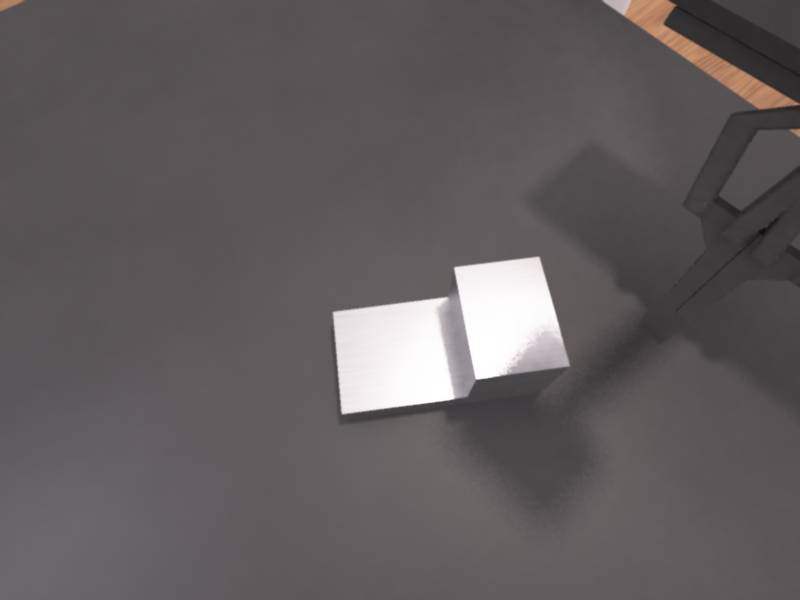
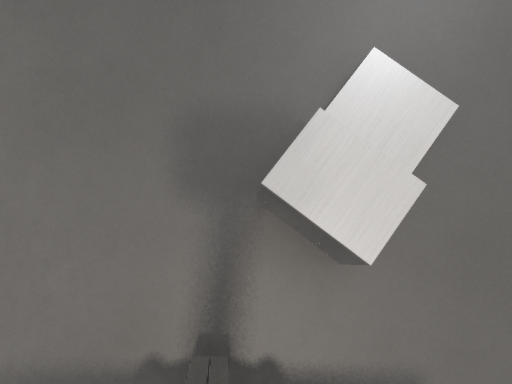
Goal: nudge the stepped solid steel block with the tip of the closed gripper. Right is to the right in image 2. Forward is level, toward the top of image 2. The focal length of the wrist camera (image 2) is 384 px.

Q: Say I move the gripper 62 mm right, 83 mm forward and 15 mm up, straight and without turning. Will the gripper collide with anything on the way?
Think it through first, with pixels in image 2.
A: Path of the gripper's tip: (210, 370) to (398, 115)
Height above the table: 14 mm to 29 mm
After 49 mm, a finger hits the stepped solid steel block at (318, 234).
Answer: Yes.
